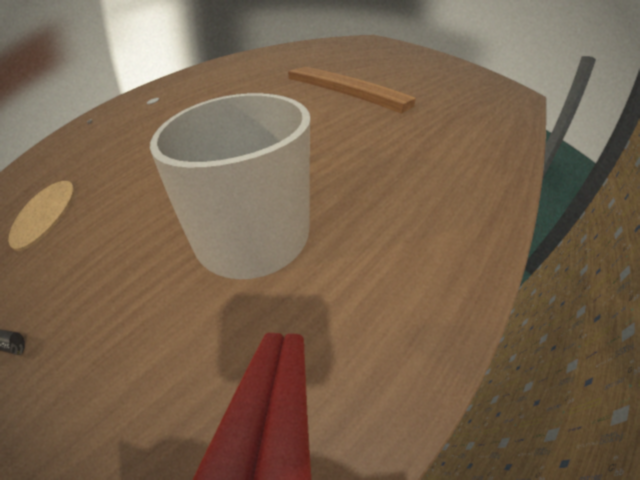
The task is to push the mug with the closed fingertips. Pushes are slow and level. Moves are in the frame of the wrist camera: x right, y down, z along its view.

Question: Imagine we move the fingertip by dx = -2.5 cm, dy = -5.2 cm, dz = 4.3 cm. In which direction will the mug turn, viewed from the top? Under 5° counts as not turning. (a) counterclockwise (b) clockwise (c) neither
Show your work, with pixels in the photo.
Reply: The push goes from (284, 340) to (246, 209).
In the photo, it goes mostly up.
The center of mass is at (239, 184). Projected to the push's height, it's at (238, 180).
The push's line passes through the center of mass.
Pushing up, through the center of mass, slides it with almost no turn.
Answer: c

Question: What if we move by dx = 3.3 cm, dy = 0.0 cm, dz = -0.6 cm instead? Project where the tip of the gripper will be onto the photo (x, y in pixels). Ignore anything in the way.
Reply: (380, 345)
